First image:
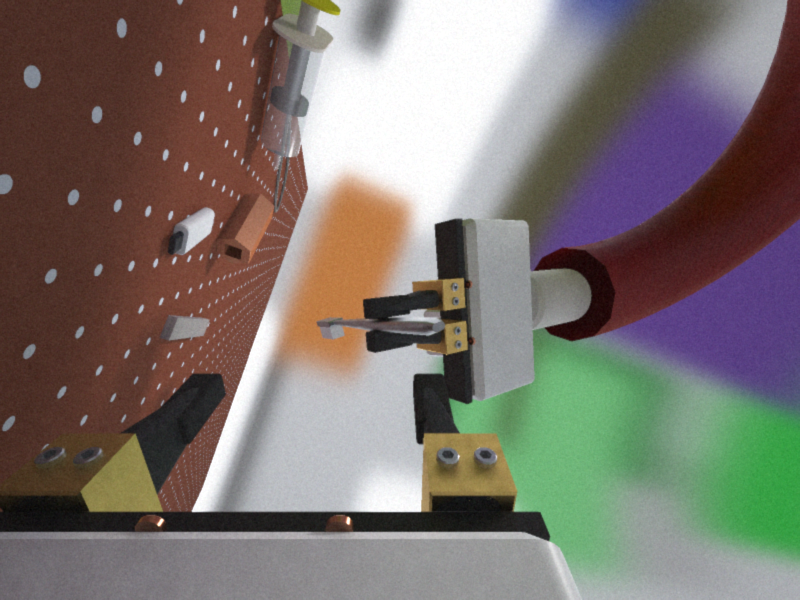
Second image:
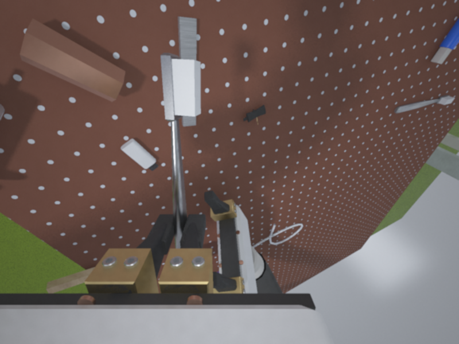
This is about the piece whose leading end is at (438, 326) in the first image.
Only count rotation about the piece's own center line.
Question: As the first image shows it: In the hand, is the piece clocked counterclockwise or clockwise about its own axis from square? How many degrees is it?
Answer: 9° counterclockwise
